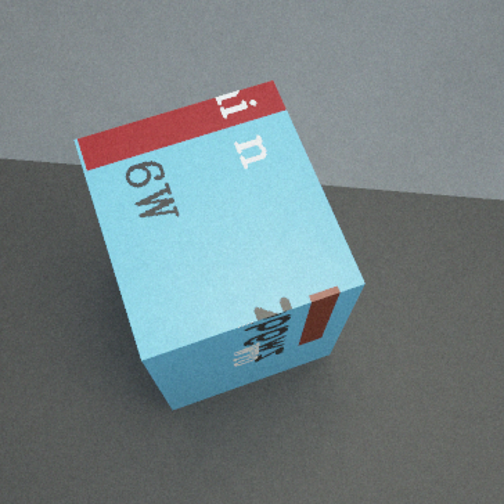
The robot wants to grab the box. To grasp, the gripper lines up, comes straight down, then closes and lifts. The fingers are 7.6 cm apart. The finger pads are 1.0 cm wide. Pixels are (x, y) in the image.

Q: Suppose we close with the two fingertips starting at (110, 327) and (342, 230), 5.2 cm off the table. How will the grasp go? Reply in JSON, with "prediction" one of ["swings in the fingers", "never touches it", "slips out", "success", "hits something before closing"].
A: {"prediction": "success"}
